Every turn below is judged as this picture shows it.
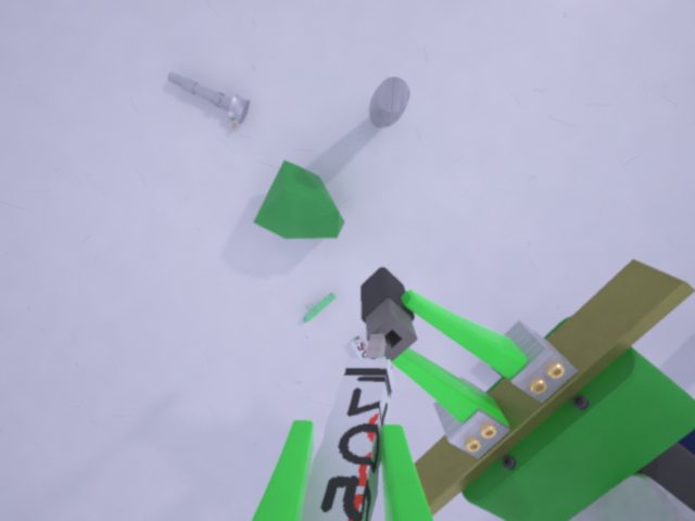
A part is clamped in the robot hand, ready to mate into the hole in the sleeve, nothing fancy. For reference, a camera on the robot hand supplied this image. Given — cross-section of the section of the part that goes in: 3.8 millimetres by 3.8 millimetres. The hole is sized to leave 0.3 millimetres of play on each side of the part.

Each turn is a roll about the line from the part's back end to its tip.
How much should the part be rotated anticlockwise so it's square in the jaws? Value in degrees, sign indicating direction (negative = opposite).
-14

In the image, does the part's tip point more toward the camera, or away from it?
Away

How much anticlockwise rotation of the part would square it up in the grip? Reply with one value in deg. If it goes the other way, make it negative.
-14
